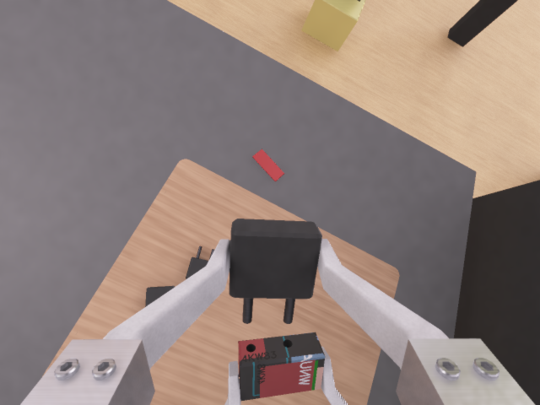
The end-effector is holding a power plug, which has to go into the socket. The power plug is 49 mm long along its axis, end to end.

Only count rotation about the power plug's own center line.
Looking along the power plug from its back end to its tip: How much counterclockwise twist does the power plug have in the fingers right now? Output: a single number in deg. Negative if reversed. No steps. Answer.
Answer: 4

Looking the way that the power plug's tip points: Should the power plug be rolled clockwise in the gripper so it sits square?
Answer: yes

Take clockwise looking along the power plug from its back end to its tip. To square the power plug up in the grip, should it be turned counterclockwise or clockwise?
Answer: clockwise
